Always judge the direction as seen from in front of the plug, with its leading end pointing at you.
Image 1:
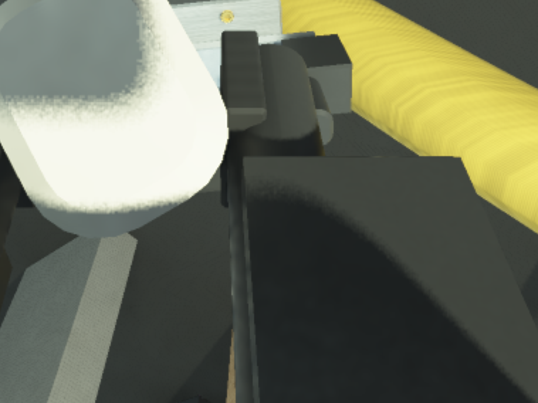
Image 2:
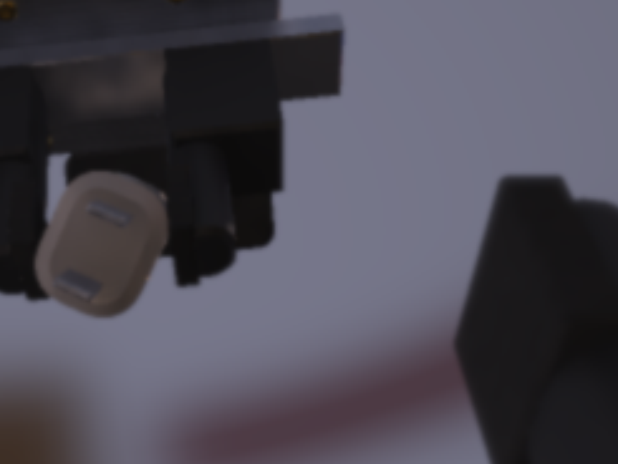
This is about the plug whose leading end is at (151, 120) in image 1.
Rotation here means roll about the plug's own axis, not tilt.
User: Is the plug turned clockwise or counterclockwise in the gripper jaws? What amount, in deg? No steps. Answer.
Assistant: Clockwise, 30 degrees
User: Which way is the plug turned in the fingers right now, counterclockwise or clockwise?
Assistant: Clockwise
